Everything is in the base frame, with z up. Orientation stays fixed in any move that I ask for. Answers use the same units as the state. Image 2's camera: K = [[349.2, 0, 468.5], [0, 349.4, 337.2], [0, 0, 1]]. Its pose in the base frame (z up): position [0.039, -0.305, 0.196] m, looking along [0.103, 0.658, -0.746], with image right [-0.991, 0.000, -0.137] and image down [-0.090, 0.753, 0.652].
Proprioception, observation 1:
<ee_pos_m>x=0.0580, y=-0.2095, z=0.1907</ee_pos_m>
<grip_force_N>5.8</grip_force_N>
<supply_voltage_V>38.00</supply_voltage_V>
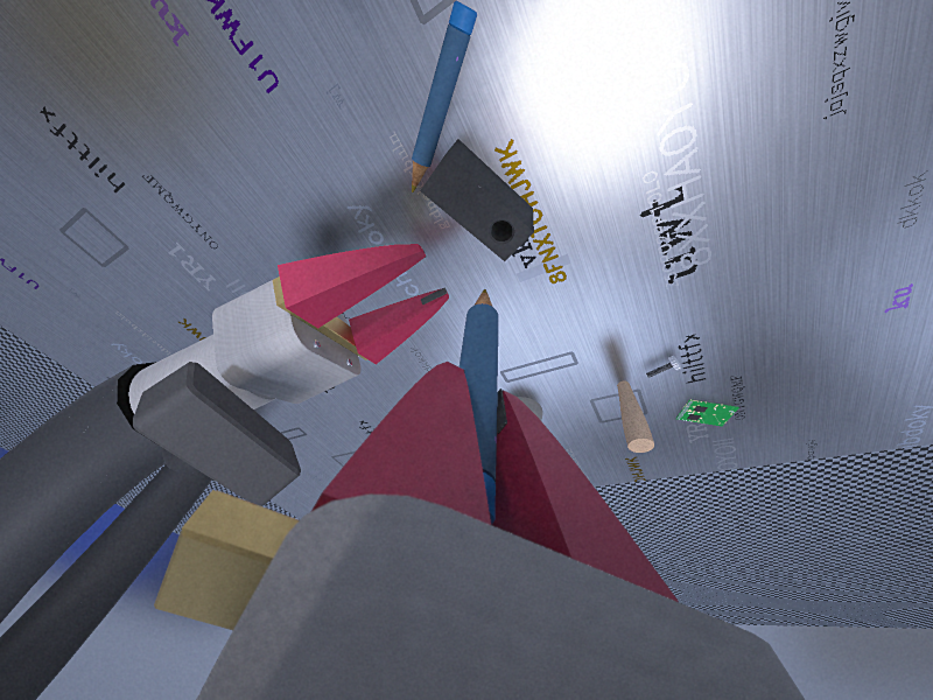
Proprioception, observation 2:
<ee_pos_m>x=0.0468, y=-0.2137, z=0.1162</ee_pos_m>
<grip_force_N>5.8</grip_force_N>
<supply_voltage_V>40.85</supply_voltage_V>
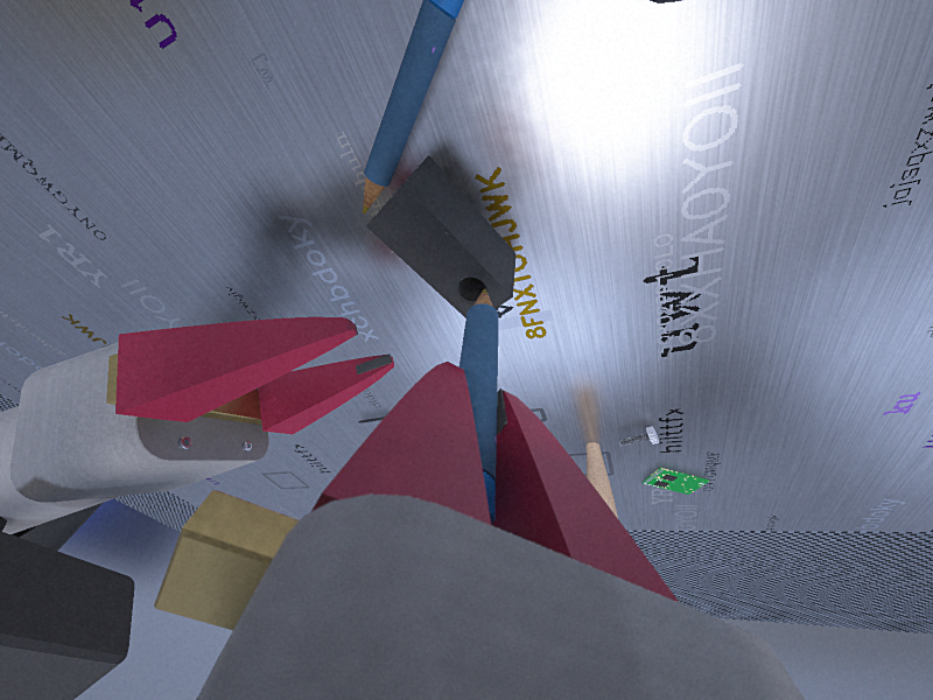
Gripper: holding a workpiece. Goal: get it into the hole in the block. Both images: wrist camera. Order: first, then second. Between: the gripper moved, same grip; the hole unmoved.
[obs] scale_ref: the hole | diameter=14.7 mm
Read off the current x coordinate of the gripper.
0.0468
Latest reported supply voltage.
40.85 V
